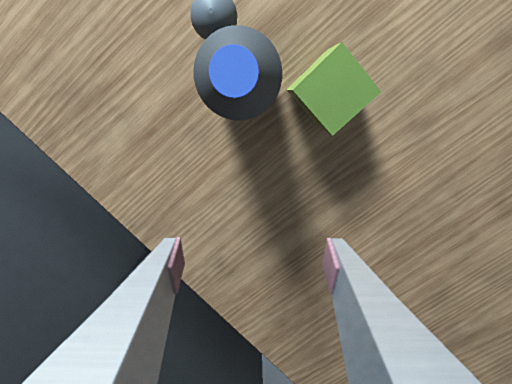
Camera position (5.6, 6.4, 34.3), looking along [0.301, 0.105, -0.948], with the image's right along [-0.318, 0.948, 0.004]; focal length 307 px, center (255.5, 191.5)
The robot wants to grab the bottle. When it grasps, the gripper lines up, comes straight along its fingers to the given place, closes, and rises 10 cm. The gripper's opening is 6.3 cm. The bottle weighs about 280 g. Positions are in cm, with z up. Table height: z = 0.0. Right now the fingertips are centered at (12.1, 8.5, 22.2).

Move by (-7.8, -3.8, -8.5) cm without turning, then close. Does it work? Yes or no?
Yes
